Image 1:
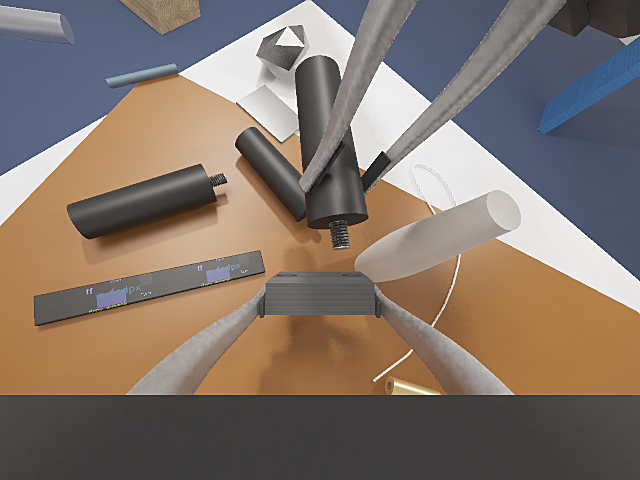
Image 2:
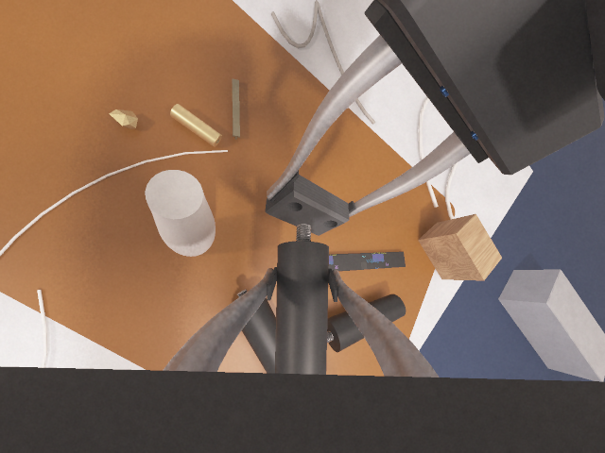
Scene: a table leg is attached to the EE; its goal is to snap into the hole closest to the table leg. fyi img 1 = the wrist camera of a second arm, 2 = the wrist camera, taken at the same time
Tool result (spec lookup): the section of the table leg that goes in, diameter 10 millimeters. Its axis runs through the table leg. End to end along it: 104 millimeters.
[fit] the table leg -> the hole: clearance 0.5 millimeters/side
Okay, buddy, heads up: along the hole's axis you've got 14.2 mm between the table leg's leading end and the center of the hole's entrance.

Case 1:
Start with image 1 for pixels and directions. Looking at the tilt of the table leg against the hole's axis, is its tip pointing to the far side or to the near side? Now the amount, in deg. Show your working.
If it were straight, the table leg would be seen about 89° from end-on
It's seen about 97° from end-on
Its tail end leans 97 - 89 = 8° to the far side, so its tip points to the near side
Answer: Near side, 8 deg
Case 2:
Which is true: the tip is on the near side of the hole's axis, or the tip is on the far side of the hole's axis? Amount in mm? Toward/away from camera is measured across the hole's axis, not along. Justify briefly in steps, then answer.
Image 1: tip at (341, 248), hole at (352, 275)
Image 2: tip at (303, 226), hole at (294, 207)
Let g be the gap along the axis, d the offset away from image 1's camera, and s the offset to the right in image 1
s ≈ -5.5 mm
In image 1 it looks 13.6 mm out along the axis: 0.99 g + 0.12 d = 13.6
In image 2 it looks 6.7 mm across the axis (right is positive): -0.68 d - 0.73 s = 6.7
Solving: g = 14.2 mm, d = -3.9 mm
Answer: Near side, 3.9 mm
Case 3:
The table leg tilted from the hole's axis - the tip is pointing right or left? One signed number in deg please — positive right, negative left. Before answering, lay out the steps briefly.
Tip at (341, 248)
50 mm back along its center line: (329, 159)
If it were straight, that would be at (341, 153)
The difference has a component of 12.9 px left
At about 1.86 px/mm, that's 12.9 / 1.86 = 6.9 mm
Its tail end leans asin(6.9 / 50) = 8° that way, so its tip points right
Answer: 8
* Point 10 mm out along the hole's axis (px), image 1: (352, 256)
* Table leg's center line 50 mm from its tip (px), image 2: (302, 306)
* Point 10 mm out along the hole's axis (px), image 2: (293, 219)
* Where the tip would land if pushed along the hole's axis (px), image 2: (304, 208)
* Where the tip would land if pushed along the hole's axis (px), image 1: (341, 276)
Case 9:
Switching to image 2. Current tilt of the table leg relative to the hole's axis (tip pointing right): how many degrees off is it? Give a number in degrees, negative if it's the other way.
0
